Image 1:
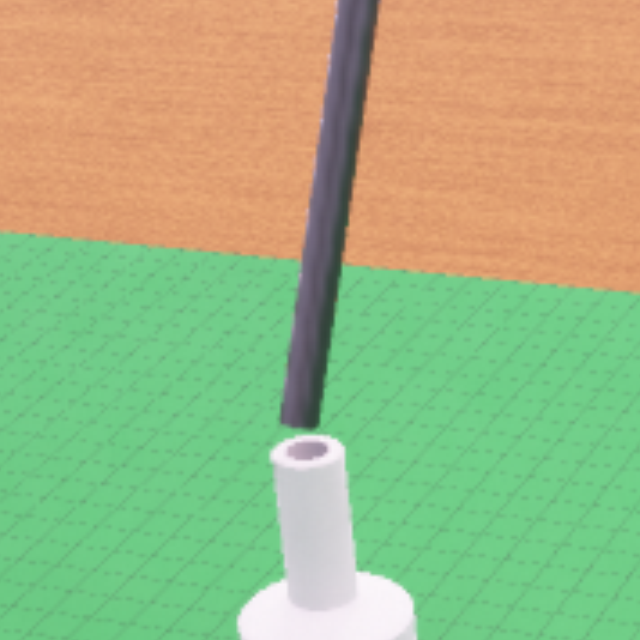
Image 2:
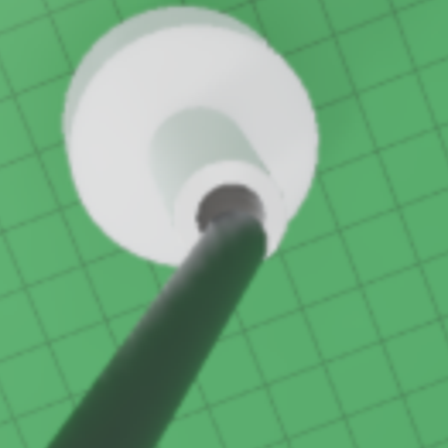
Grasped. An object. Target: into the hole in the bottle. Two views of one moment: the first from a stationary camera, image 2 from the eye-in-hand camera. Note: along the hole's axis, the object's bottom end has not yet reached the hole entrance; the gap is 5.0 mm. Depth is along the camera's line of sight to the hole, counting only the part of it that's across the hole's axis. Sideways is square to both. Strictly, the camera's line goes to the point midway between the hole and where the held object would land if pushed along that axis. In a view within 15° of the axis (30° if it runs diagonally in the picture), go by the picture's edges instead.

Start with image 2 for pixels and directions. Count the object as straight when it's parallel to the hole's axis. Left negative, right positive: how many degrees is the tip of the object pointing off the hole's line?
16°
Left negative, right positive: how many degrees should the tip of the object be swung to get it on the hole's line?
-16°
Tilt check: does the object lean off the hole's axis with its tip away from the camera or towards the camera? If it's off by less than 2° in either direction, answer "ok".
away
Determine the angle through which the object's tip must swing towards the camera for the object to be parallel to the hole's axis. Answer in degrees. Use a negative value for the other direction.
+9
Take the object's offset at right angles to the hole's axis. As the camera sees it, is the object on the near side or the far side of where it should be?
the far side
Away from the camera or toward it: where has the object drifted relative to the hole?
Away from it
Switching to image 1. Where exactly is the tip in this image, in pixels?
[298, 423]
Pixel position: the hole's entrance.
[307, 450]
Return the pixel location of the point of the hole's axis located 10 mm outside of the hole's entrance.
[302, 401]
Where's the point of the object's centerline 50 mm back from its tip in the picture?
[336, 157]
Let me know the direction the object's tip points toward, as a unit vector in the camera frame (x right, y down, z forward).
[-0.16, 0.92, 0.35]
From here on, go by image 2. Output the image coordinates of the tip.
[236, 241]
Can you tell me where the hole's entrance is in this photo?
[230, 216]
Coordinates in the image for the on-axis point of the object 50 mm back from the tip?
[144, 384]
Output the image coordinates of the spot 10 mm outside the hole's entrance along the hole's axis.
[243, 240]
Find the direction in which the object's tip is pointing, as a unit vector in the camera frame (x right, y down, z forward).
[0.31, -0.16, 0.94]
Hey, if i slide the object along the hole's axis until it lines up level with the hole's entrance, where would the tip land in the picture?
[230, 229]
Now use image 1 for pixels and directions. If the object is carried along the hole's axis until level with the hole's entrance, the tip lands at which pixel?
[301, 448]
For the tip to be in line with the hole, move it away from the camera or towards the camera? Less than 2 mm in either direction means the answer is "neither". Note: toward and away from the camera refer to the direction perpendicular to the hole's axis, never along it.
neither
